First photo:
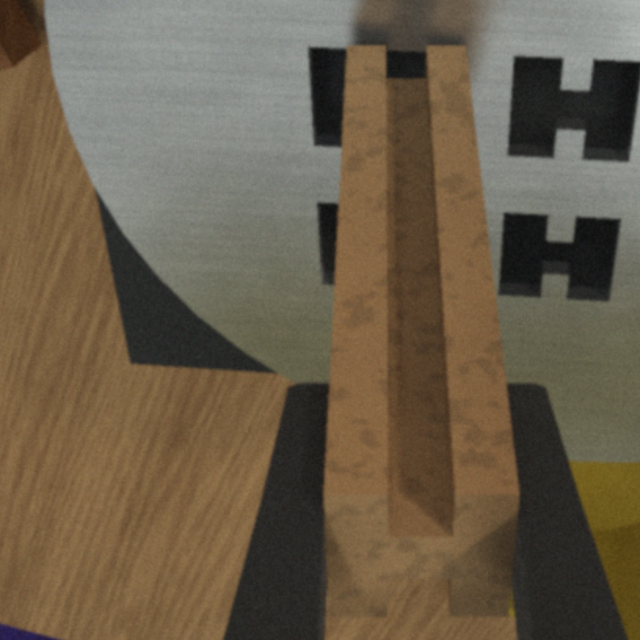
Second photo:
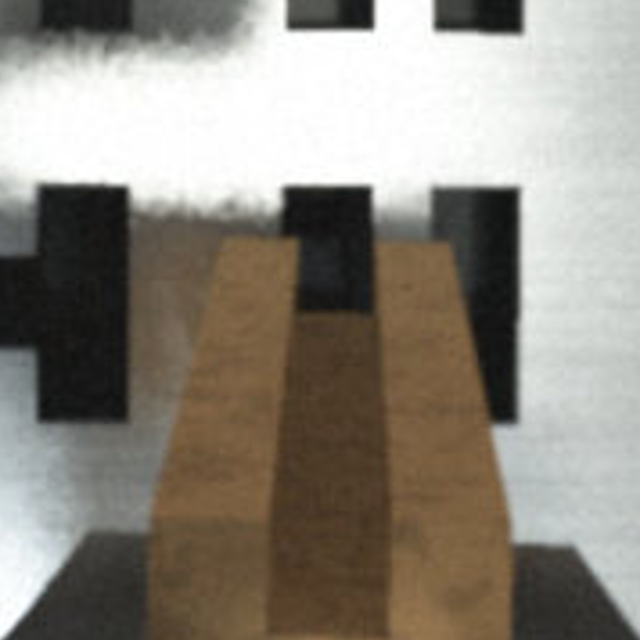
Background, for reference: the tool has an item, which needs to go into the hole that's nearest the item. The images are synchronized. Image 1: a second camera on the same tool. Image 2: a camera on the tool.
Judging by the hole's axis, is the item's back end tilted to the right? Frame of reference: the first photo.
yes
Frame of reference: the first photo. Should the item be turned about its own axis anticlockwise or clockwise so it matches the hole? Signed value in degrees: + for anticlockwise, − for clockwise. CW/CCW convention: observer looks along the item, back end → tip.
0.4
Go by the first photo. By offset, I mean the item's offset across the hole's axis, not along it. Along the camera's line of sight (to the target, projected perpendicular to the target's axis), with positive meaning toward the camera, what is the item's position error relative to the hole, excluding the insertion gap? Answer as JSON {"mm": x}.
{"mm": 4.7}
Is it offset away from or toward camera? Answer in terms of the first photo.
Toward
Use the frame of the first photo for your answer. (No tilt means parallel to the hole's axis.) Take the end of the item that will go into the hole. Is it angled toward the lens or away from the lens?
Away from the lens
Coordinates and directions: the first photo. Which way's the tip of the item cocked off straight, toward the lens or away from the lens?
Away
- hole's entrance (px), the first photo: [371, 100]
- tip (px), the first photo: [405, 96]
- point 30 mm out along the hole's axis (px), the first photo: [352, 210]
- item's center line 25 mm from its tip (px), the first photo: [408, 177]
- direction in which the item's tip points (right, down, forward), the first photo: [0.00, -0.53, 0.85]
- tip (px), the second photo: [334, 350]
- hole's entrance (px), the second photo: [400, 304]
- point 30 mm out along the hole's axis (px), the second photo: [443, 344]
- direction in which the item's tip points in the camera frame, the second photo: [0.05, -0.12, 0.99]
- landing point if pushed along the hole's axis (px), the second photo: [331, 346]
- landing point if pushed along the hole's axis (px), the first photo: [407, 85]
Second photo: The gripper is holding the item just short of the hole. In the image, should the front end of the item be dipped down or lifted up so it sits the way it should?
down
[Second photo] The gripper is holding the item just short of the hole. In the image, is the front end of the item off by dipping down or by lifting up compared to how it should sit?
up
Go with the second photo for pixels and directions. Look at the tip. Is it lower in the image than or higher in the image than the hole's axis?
lower
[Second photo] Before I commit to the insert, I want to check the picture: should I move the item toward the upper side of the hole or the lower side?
Move it toward the upper side in the picture.
